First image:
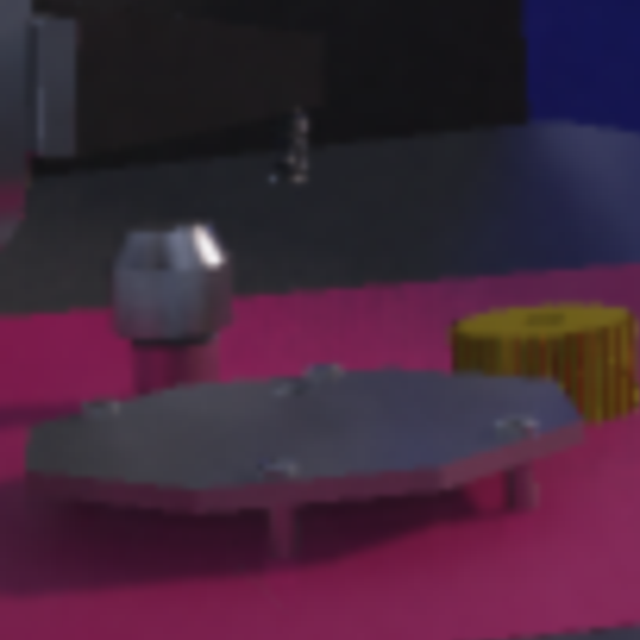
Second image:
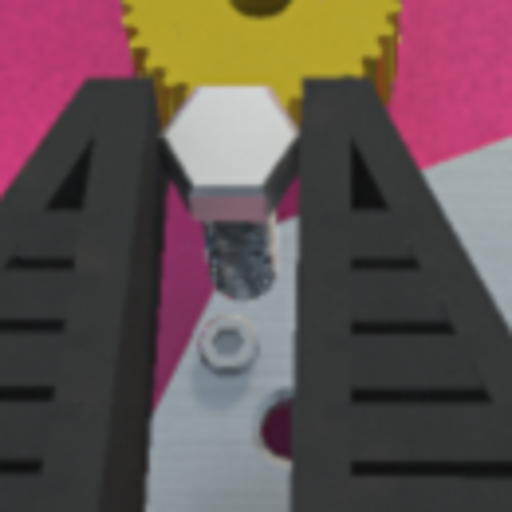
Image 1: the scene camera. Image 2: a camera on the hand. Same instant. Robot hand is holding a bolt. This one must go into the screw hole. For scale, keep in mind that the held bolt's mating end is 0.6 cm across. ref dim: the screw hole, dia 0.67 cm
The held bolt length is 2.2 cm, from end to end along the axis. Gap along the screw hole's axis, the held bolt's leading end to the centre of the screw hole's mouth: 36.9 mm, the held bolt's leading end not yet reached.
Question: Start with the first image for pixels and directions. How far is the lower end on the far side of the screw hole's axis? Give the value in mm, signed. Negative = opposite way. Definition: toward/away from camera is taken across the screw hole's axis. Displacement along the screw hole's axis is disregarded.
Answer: 3

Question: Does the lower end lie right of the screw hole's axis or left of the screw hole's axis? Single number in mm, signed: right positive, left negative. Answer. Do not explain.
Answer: 1
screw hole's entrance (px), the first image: (296, 389)
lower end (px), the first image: (289, 181)
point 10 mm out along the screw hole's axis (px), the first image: (293, 334)
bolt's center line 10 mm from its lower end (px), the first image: (288, 125)
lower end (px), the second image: (244, 271)
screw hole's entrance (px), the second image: (290, 426)
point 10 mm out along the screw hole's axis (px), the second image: (287, 395)
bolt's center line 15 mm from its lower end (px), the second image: (235, 185)
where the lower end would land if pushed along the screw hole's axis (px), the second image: (264, 408)
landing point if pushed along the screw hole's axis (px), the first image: (299, 386)
